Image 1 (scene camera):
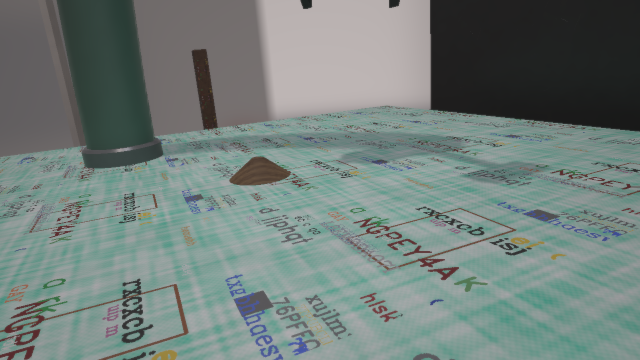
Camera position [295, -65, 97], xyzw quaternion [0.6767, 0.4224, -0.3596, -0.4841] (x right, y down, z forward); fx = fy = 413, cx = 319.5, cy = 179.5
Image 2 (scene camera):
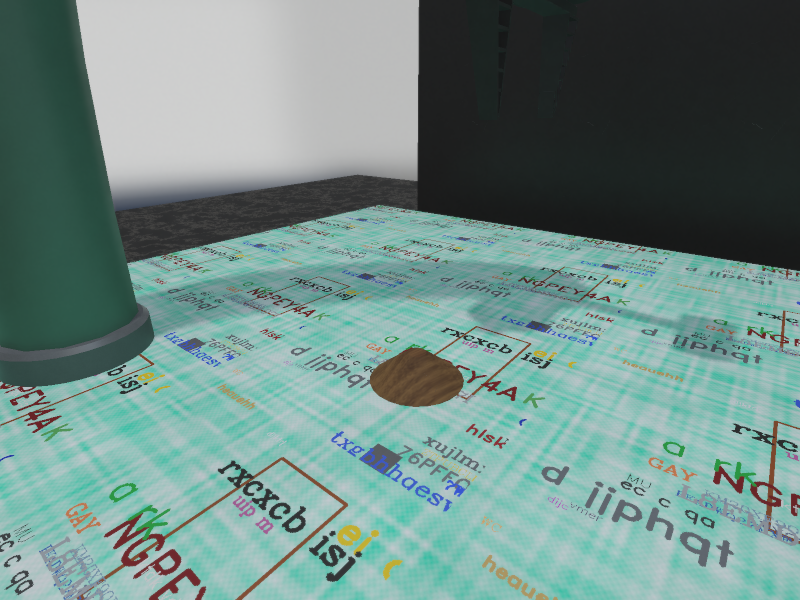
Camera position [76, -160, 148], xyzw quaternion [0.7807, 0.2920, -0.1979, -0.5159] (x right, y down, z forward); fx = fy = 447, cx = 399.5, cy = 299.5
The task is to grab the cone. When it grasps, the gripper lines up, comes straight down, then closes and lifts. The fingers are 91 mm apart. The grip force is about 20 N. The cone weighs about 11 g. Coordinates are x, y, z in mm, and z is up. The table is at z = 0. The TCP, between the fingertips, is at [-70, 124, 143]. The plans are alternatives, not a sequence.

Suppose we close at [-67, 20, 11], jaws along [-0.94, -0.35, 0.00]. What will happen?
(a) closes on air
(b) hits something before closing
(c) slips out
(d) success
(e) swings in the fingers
c

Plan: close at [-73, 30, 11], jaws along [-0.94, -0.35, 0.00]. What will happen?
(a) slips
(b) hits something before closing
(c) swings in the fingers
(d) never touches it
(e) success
a

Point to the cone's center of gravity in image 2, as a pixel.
[416, 370]

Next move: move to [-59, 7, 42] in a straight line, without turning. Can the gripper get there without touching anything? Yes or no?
Yes

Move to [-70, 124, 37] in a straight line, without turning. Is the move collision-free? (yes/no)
yes

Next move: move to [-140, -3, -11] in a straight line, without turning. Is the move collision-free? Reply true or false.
false
